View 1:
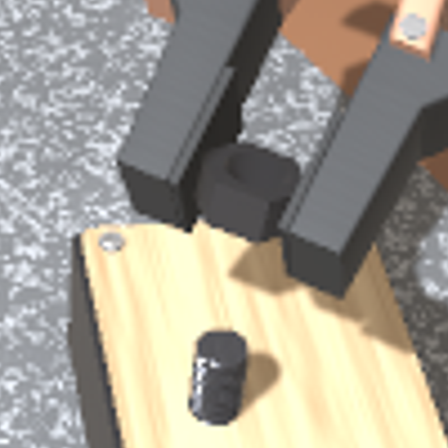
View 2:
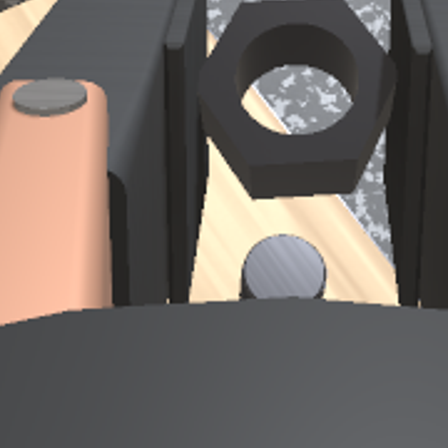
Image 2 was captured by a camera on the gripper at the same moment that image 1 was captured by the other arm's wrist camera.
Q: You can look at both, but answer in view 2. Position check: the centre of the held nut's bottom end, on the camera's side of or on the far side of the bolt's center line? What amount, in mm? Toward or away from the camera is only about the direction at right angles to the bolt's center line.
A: camera's side, 0.2 mm
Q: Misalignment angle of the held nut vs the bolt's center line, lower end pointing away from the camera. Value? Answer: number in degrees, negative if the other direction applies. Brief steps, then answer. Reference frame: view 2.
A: If it were straight, the held nut would be seen about 34° from end-on
It's seen about 24° from end-on
Its top leans 34 - 24 = 10° towards the camera, so its lower end points away from the camera
Final answer: +10
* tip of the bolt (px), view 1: (222, 346)
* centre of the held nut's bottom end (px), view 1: (245, 213)
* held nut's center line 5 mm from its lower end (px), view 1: (252, 188)
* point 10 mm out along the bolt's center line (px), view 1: (228, 305)
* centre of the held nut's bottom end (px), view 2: (296, 117)
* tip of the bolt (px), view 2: (284, 270)
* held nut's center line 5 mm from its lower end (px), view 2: (297, 94)
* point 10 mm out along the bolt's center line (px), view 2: (290, 227)
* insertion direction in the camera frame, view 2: [-0.08, 0.65, 0.75]
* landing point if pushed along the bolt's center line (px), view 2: (276, 271)
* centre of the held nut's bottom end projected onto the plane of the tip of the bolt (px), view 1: (227, 347)
